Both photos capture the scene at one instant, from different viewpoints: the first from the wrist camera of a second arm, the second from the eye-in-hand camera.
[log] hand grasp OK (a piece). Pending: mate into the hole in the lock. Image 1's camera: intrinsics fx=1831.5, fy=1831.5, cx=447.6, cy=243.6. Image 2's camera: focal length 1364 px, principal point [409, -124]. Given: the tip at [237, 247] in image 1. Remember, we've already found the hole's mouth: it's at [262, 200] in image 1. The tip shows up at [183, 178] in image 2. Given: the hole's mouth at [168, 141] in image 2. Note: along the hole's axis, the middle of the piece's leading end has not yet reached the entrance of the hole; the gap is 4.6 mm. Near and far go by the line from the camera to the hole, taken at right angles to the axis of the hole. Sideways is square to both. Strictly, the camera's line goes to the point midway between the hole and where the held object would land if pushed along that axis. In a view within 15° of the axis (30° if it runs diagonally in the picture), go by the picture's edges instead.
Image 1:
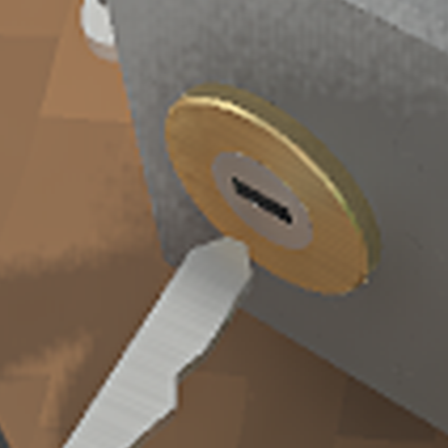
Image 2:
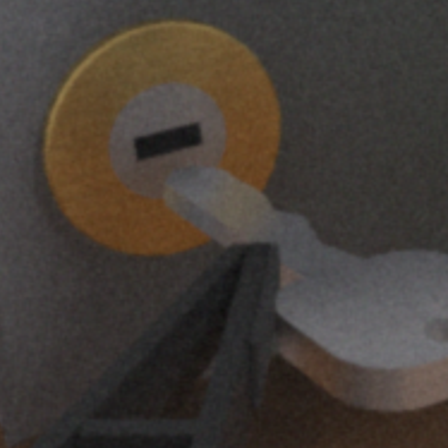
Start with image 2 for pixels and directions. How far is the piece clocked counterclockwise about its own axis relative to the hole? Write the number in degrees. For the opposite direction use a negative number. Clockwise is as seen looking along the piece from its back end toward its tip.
-7

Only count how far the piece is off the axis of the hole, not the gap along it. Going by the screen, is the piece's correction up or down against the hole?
The correction is up on the screen.

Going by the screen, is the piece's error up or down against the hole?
The error is down on the screen.

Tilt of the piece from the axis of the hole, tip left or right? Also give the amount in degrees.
11° left
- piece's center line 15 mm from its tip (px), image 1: [166, 360]
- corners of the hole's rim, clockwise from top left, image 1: [232, 176], [290, 209], [292, 225], [235, 192]
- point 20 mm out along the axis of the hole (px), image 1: [135, 333]
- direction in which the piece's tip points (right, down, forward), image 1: [0.41, -0.75, 0.51]
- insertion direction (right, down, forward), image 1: [0.58, -0.66, 0.48]
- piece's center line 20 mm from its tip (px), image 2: [274, 237]
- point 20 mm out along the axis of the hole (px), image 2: [219, 200]
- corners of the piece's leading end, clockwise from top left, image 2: [174, 169], [192, 165], [193, 186], [174, 191]
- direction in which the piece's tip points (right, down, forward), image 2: [-0.57, -0.11, 0.81]
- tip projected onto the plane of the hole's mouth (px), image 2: [172, 165]
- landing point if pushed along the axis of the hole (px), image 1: [265, 217]

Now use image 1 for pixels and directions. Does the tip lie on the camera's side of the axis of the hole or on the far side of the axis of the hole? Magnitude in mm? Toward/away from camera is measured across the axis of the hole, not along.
2 mm to the far side

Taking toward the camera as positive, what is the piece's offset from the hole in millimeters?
-2 mm
